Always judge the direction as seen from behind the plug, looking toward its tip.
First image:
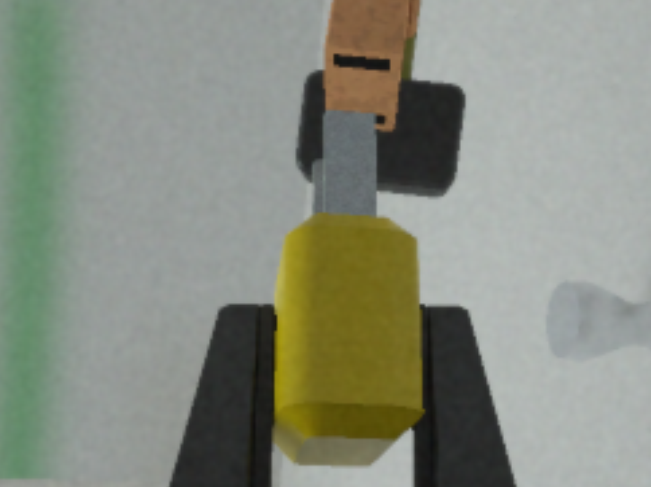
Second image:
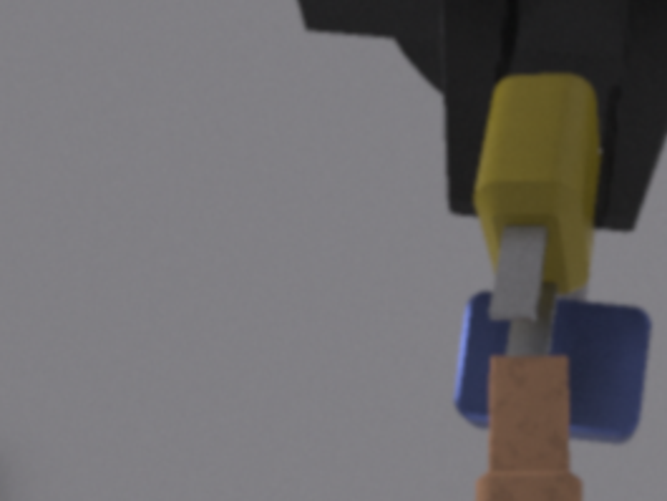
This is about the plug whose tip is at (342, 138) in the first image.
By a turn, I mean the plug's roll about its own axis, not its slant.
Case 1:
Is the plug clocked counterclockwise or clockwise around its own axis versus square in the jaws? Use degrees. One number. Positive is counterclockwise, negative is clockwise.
-8
